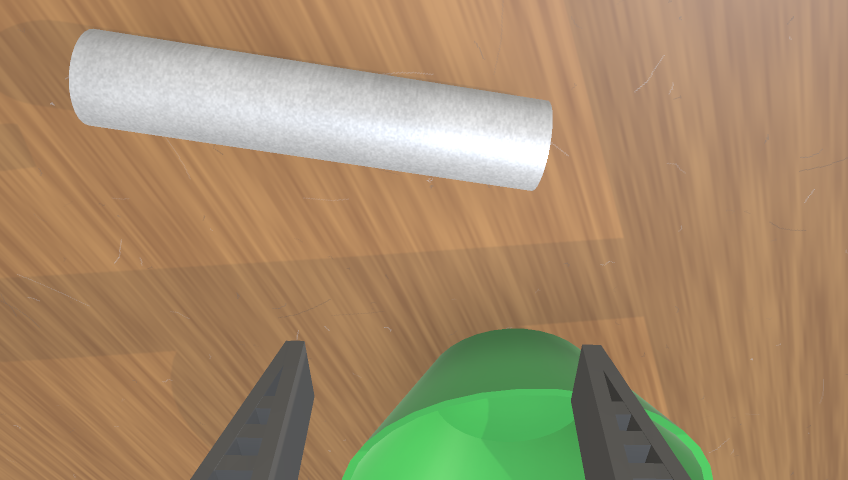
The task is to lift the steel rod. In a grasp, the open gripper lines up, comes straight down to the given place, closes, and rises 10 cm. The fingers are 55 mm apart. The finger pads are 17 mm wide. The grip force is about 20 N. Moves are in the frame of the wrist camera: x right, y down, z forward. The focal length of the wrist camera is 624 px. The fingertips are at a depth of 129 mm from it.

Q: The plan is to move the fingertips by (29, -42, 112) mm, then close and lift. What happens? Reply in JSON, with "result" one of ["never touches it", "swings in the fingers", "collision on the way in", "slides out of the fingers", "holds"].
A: {"result": "never touches it"}

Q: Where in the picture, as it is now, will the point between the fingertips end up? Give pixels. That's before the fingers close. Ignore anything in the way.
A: (508, 201)

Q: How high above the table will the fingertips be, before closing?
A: 10 mm

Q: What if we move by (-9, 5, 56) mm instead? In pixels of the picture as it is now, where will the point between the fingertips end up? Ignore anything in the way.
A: (405, 349)

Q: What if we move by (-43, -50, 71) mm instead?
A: (302, 168)
